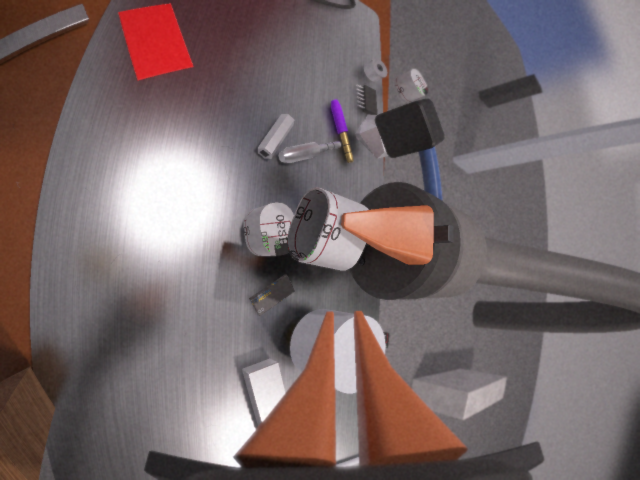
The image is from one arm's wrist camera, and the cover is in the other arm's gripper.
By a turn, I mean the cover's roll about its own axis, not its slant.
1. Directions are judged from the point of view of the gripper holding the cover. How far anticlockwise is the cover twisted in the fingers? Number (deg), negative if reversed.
26.1
